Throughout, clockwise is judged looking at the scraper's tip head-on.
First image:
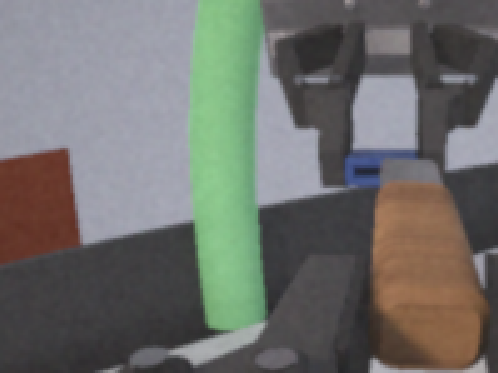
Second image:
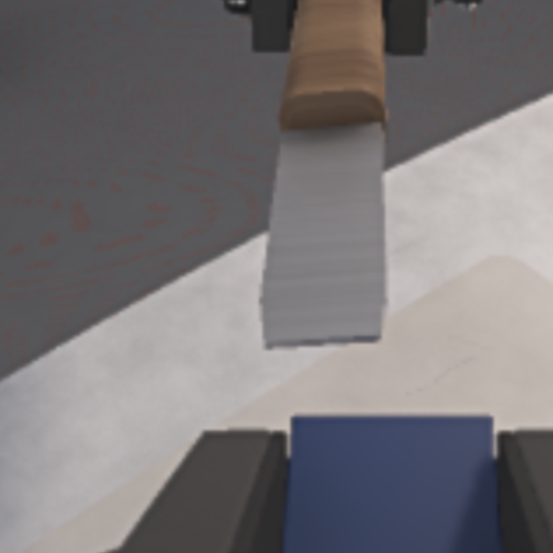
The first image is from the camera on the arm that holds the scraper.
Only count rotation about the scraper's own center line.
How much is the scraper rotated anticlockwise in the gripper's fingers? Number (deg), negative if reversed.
+5.4

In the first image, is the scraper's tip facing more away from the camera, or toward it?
away
